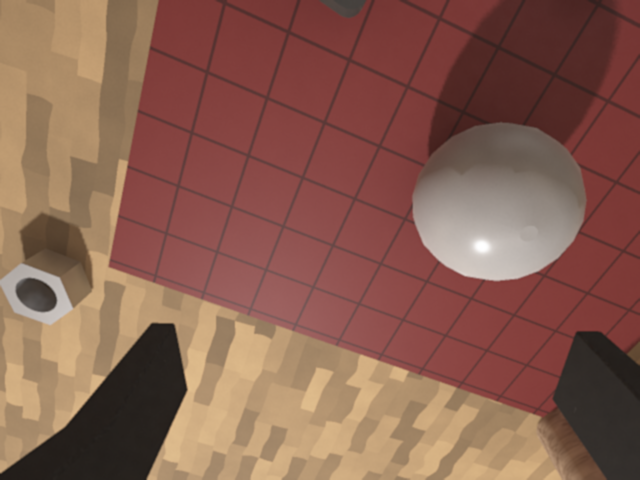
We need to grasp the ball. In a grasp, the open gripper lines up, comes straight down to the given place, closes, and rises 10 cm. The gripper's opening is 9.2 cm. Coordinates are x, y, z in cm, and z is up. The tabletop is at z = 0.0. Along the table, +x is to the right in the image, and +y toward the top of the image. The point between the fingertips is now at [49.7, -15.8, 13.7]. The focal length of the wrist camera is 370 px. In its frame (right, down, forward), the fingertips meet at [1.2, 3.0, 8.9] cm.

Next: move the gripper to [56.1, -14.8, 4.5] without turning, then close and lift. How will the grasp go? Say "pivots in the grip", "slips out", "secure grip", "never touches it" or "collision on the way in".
secure grip

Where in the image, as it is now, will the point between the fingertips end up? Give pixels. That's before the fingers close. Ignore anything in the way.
[492, 204]
